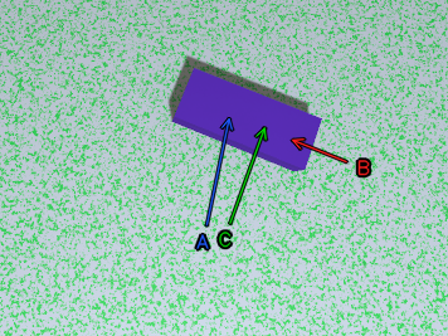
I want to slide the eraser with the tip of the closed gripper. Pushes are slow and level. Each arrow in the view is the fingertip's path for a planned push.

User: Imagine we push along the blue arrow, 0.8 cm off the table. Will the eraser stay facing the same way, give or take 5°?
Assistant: No.
